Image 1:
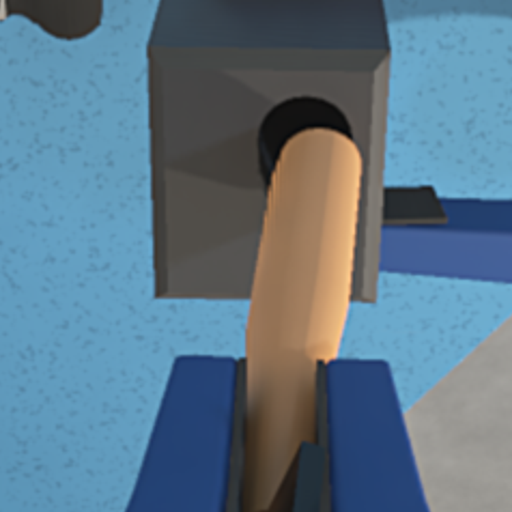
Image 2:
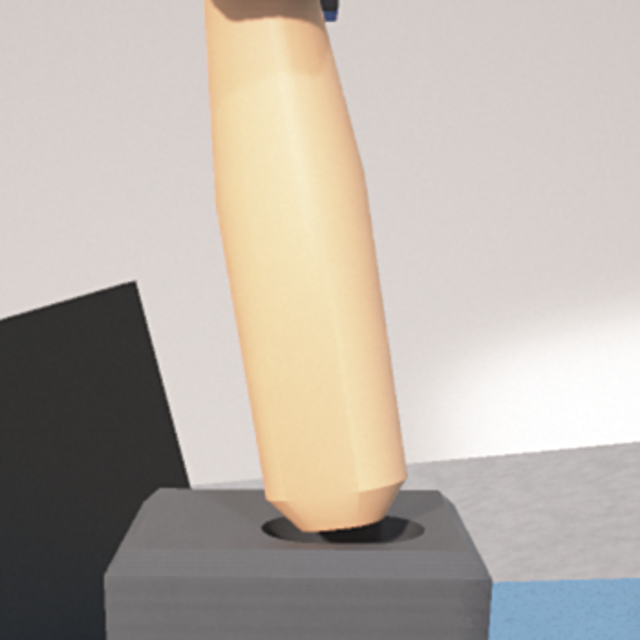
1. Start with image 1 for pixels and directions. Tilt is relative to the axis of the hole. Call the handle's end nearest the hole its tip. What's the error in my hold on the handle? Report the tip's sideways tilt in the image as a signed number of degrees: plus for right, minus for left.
5°
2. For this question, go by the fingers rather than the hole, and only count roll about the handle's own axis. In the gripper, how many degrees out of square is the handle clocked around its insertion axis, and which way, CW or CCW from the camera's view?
17° CW
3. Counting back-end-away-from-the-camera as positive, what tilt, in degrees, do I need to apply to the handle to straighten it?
-10 degrees
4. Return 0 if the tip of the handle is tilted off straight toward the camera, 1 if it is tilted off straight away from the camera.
0
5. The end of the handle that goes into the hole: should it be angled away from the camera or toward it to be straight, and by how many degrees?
Away from the camera, 10°
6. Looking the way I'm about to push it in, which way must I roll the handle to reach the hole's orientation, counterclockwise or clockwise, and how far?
Counterclockwise, 18°.
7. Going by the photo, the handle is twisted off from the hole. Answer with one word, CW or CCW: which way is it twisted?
CW
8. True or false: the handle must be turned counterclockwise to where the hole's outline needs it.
True
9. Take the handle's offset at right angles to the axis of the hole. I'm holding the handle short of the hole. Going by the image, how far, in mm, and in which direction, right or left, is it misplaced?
1.8 mm, right
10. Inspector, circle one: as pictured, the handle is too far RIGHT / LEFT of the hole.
Right
